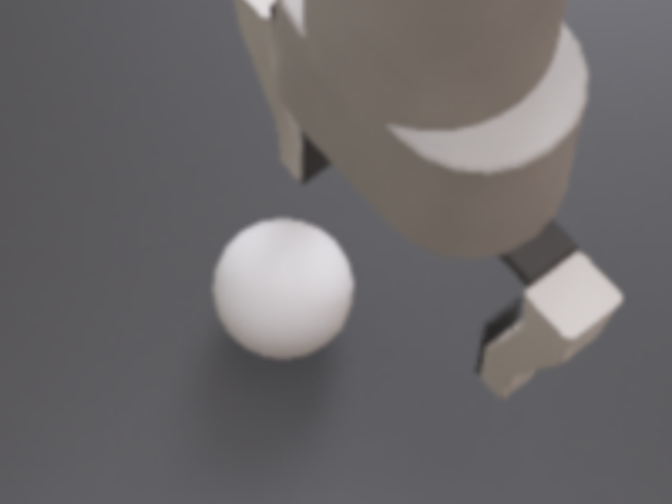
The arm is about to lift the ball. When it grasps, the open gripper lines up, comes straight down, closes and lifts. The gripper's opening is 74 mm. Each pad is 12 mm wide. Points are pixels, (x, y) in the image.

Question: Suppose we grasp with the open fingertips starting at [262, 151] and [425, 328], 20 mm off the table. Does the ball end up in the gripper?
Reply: No
